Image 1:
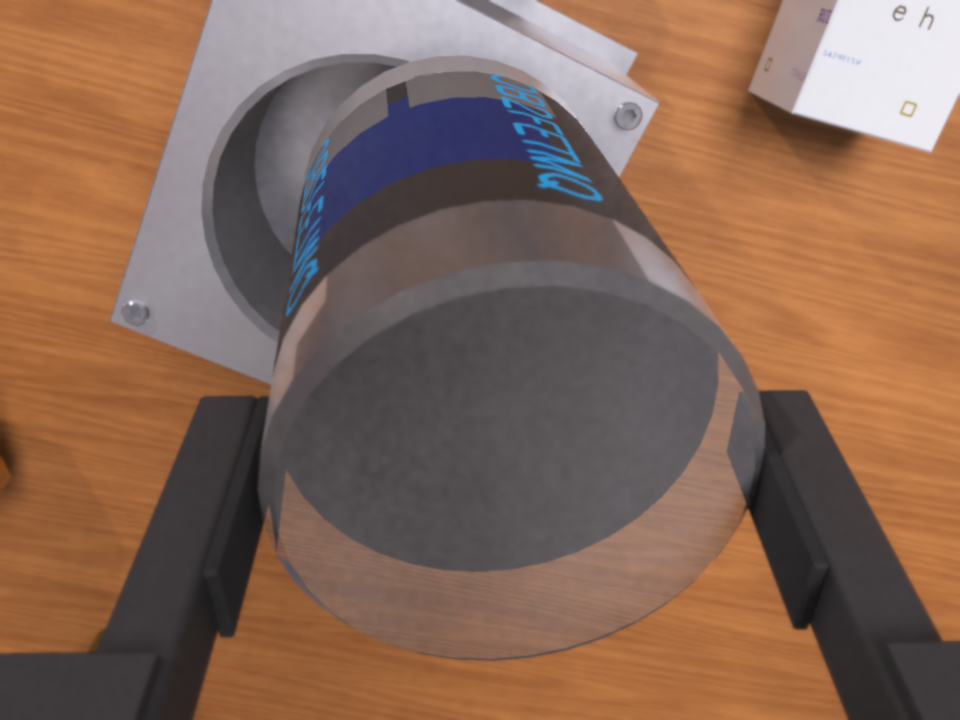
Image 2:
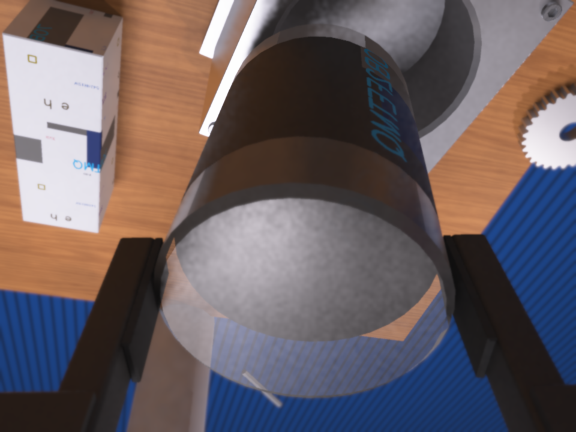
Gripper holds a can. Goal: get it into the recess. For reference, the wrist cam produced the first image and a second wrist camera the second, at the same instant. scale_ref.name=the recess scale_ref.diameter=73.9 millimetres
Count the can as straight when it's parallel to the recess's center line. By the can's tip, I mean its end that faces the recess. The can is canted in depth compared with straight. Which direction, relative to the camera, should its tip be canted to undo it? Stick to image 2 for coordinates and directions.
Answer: Toward the camera
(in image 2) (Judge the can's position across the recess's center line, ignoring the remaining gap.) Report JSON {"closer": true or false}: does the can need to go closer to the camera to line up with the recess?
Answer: {"closer": true}
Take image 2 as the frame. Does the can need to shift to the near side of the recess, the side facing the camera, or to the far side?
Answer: near
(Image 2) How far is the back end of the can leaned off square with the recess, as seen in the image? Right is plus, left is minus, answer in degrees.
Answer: -3.9°
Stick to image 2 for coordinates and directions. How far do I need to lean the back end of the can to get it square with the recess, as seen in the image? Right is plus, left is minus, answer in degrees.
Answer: 3.9°
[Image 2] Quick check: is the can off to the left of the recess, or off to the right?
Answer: It's off to the left.
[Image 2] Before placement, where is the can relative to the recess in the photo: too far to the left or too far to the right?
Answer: It's too far to the left.
